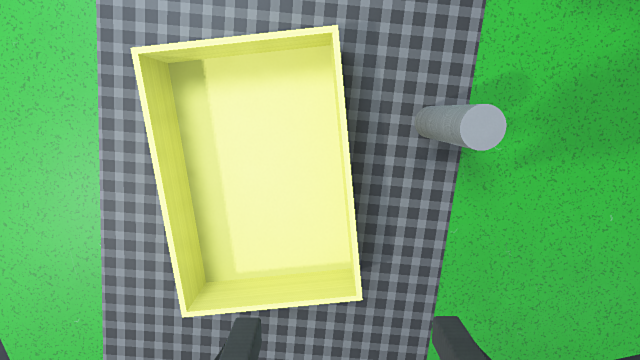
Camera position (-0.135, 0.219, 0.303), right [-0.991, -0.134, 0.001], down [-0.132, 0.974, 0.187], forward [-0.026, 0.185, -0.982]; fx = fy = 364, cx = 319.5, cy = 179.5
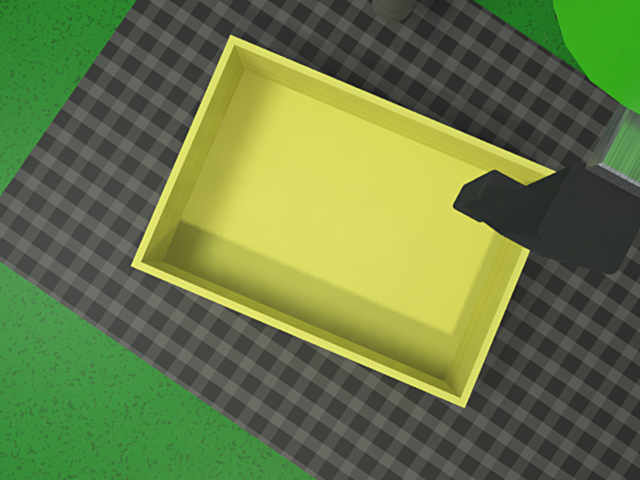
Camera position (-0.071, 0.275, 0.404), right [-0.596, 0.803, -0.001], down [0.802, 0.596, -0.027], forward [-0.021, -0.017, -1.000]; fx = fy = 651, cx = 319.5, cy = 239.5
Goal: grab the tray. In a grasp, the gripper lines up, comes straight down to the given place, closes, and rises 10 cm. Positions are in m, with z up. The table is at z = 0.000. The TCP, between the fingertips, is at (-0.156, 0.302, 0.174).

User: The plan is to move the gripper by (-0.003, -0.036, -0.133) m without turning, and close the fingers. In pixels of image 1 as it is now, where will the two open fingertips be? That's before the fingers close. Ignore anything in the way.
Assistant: (299, 179) and (390, 178)

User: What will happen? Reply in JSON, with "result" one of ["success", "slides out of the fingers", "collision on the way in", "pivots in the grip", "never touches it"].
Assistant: {"result": "success"}

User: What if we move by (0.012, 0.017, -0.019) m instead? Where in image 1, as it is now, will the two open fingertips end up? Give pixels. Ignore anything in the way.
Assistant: (237, 337) and (386, 336)

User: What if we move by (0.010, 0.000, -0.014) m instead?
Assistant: (244, 308) and (399, 307)

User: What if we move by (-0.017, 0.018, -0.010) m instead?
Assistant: (299, 358) and (454, 357)

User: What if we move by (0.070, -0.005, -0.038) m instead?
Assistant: (132, 258) and (269, 257)
